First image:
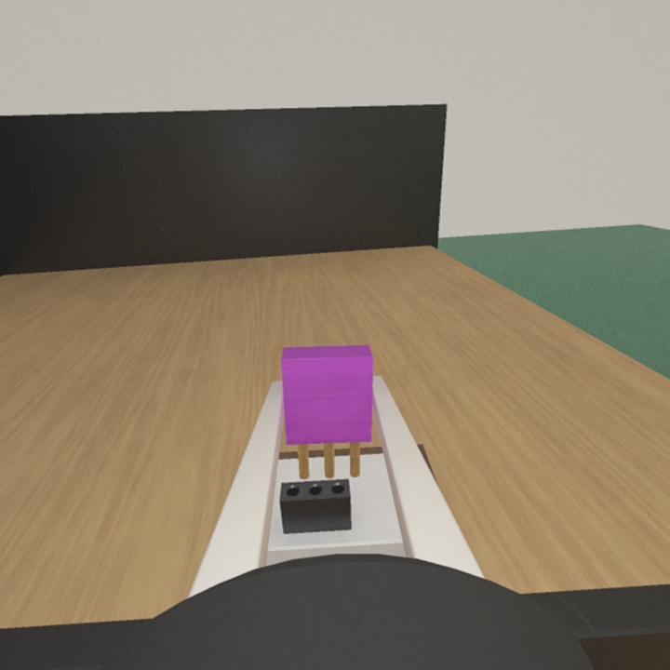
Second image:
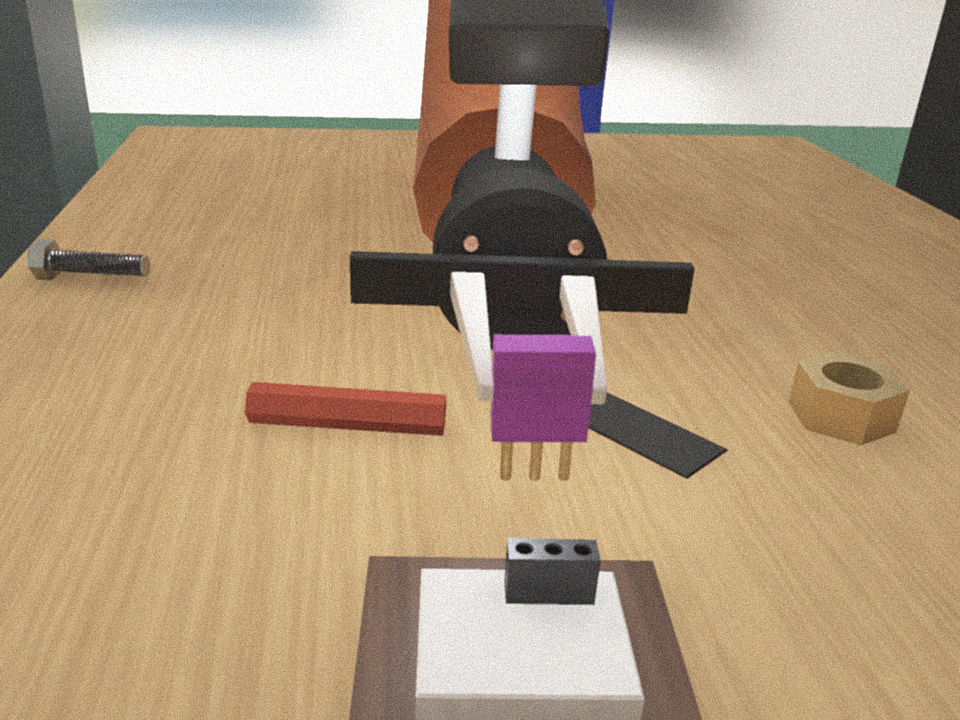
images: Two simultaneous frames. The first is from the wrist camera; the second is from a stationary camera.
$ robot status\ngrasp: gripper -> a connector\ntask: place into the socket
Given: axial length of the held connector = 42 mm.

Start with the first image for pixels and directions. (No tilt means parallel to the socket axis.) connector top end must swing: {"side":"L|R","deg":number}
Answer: {"side":"L","deg":2}

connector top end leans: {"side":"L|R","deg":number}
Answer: {"side":"R","deg":2}

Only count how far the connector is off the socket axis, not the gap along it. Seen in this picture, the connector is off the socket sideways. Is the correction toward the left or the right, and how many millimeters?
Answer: Toward the left, 5.1 mm

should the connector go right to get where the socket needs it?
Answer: no

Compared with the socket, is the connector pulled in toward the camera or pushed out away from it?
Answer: Pulled in

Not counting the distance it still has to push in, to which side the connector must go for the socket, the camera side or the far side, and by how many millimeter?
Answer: To the far side, 10.8 mm.

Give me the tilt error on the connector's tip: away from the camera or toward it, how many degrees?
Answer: Toward the camera, 3°

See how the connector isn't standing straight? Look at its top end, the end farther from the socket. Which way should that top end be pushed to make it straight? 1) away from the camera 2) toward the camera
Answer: 2

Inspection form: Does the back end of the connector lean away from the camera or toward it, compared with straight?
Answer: The back end leans 3° away from the camera.
